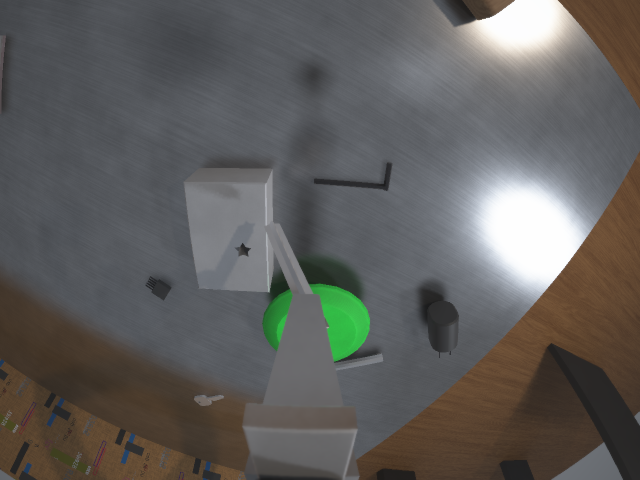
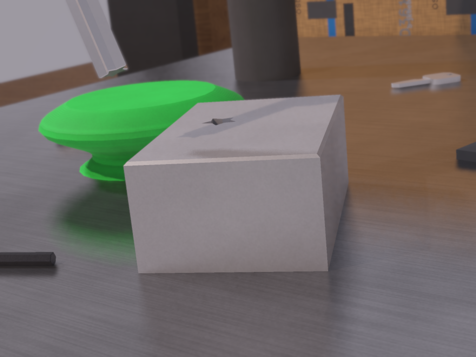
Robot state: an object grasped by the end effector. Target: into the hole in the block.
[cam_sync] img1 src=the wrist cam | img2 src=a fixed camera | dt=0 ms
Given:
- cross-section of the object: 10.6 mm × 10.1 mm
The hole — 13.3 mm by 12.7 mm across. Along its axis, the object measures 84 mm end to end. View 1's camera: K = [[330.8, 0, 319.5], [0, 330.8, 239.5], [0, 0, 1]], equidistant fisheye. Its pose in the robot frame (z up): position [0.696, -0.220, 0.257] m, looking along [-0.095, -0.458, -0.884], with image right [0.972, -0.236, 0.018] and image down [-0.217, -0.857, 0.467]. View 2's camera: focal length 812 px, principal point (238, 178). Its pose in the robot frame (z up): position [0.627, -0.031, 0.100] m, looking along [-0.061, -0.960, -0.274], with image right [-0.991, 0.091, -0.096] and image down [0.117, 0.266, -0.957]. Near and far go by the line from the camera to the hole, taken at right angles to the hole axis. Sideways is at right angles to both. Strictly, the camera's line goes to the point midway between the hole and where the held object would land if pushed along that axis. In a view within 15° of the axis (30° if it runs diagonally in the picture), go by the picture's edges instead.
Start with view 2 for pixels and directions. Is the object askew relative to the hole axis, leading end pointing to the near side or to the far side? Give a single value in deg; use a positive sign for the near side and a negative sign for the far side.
20
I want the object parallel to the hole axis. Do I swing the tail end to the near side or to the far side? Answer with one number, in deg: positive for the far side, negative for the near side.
-20
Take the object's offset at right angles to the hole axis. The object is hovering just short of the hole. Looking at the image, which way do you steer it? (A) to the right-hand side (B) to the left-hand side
A
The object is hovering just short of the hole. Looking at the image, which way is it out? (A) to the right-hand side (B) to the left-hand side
B
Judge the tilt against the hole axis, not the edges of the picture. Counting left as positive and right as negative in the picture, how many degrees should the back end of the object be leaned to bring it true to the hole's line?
-16°
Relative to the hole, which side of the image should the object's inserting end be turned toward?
Left
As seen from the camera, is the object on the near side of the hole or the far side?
near
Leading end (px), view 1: (271, 226)
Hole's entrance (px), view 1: (243, 250)
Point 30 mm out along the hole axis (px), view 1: (235, 271)
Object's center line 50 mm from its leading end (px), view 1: (296, 282)
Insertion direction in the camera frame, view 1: [-0.02, -0.47, 0.88]
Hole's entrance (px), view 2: (219, 121)
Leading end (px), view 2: (114, 72)
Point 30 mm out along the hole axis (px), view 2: (211, 40)
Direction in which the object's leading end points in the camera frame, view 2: [0.40, 0.91, -0.05]
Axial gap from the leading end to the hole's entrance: 25.7 mm
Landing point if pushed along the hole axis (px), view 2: (125, 146)
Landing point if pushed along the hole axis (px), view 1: (275, 211)
